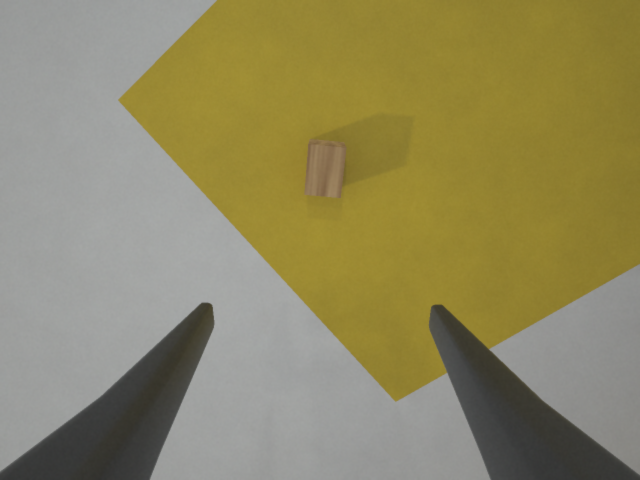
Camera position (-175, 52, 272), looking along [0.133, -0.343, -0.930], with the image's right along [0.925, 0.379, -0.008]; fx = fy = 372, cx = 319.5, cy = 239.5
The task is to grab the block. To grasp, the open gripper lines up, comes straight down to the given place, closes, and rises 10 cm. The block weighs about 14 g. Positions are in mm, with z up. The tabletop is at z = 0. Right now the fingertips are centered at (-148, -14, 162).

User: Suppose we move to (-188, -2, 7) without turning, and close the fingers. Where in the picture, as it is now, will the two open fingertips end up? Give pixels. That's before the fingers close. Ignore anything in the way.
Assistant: (223, 161) and (329, 162)

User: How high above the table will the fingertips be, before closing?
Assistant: 7 mm

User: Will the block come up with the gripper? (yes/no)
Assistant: no

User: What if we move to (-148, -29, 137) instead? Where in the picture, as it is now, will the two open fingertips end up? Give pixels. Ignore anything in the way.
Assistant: (219, 311) and (397, 312)
